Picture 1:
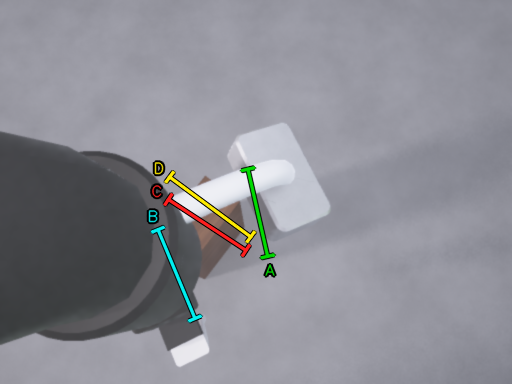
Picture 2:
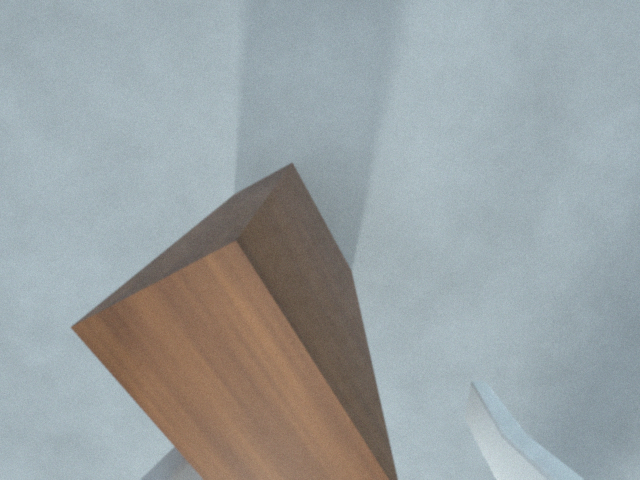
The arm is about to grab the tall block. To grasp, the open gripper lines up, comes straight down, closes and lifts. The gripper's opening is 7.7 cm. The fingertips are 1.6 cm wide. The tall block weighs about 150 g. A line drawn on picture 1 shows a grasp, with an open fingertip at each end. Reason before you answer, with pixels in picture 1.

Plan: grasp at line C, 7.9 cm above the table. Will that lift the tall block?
Open fingertips: (168, 199) and (245, 250)
Way in: clear.
The fingers overlap it by 3.8 cm from their tips.
Width at the pads: 3.3 cm
Once gripped, the pads press on it head-on.
Weight: about 150 g
Center of mass: (205, 234), 0.6 cm horizontally from the middle of where it's gripped
The pads can hold that.
Answer: Yes
